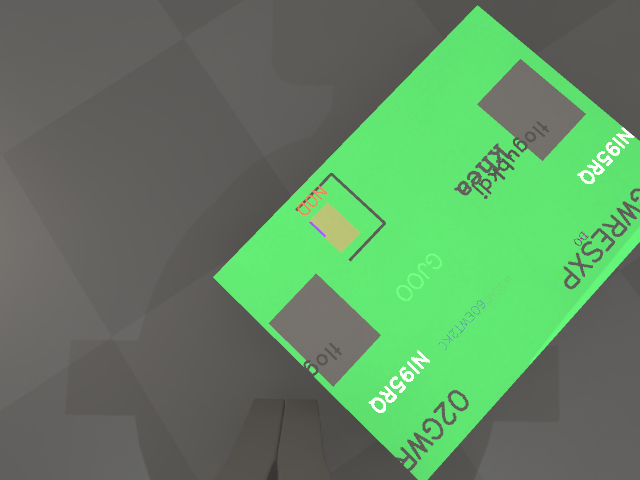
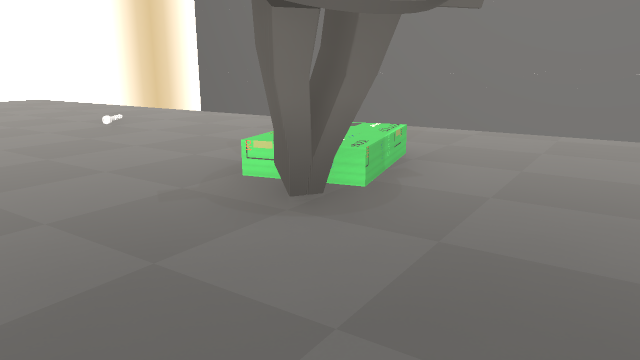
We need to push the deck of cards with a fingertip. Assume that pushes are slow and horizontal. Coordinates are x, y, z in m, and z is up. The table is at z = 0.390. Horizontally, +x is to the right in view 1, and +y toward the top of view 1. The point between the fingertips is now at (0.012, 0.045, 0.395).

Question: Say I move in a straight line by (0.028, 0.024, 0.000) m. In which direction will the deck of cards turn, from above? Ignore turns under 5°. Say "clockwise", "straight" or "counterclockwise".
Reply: counterclockwise

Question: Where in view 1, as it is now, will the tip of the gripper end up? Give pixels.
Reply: (409, 336)

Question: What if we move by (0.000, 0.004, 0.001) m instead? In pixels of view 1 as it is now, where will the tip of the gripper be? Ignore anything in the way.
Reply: (286, 423)
